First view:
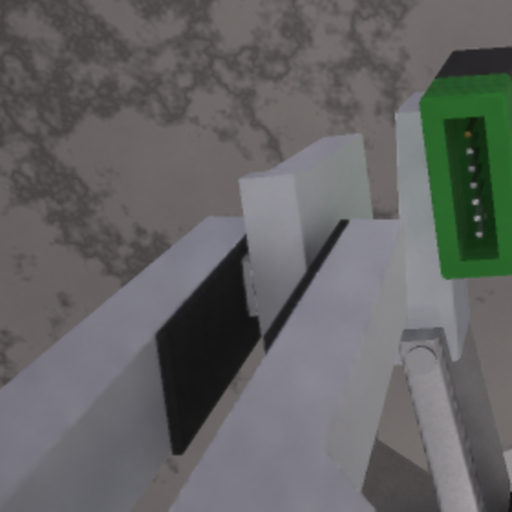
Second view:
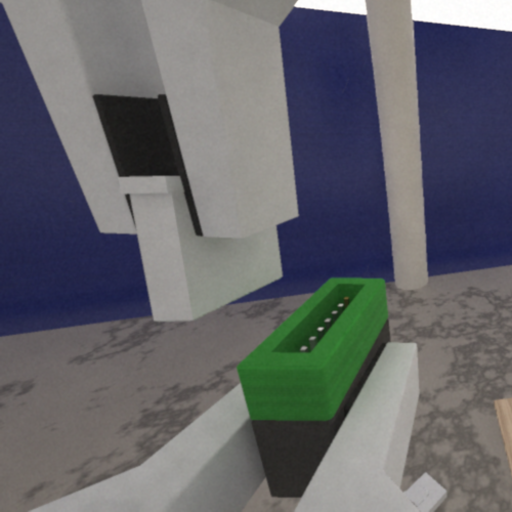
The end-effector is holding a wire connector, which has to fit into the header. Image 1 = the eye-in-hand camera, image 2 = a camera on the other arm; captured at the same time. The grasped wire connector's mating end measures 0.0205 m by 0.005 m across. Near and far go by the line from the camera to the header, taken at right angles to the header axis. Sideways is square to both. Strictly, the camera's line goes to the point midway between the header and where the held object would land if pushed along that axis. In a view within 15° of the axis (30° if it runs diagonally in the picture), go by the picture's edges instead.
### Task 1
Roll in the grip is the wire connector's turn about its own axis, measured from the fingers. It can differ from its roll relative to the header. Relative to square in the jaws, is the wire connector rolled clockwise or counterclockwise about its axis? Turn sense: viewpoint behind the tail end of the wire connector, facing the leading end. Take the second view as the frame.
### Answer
counterclockwise

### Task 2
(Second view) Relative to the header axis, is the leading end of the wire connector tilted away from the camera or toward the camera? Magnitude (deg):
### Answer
toward, 8 degrees

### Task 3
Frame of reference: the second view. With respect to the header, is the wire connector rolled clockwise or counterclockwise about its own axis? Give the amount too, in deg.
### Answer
counterclockwise, 2 degrees
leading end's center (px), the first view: (354, 211)
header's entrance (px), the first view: (472, 190)
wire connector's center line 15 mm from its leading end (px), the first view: (299, 266)
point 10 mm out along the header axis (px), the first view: (459, 232)
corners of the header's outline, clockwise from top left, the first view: (443, 119), (484, 116), (499, 258), (460, 261)
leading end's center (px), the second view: (230, 296)
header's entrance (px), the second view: (326, 312)
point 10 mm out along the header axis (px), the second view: (317, 255)
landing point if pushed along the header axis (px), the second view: (234, 312)
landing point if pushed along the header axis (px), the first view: (361, 200)

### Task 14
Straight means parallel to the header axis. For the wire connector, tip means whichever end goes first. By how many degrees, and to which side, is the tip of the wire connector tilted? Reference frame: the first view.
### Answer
6° to the right

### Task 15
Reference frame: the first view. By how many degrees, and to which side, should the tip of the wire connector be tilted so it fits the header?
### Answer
6° to the left
